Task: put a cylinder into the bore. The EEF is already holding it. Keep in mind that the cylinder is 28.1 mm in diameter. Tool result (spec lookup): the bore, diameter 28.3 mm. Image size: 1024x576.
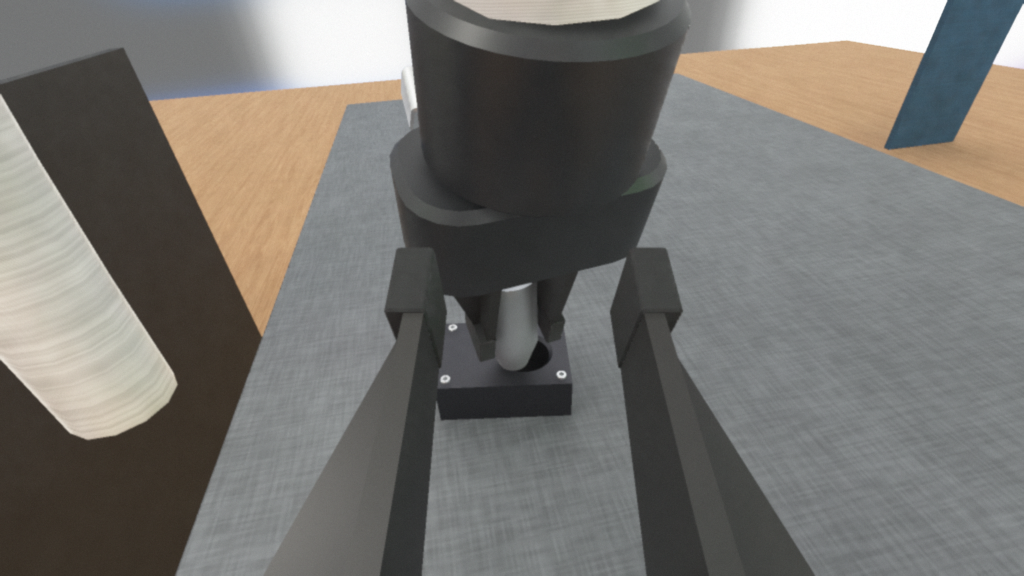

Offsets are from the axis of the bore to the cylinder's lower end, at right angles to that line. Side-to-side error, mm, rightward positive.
-6.8 mm

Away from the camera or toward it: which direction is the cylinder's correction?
Away from the camera.
